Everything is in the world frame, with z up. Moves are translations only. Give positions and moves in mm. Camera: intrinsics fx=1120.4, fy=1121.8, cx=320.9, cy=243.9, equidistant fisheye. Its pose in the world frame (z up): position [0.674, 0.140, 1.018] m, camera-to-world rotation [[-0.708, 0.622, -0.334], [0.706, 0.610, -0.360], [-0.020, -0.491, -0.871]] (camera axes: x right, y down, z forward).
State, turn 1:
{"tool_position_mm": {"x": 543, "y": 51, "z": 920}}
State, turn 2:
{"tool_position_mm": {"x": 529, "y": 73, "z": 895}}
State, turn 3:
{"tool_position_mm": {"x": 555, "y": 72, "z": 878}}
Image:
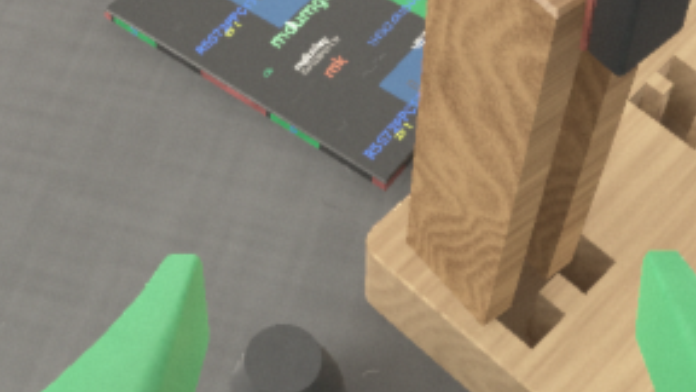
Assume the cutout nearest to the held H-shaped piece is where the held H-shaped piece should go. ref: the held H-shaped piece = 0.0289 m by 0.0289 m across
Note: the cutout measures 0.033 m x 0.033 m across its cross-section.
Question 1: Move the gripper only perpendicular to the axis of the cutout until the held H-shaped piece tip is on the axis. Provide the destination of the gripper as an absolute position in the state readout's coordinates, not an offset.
{"x": 551, "y": 80, "z": 878}
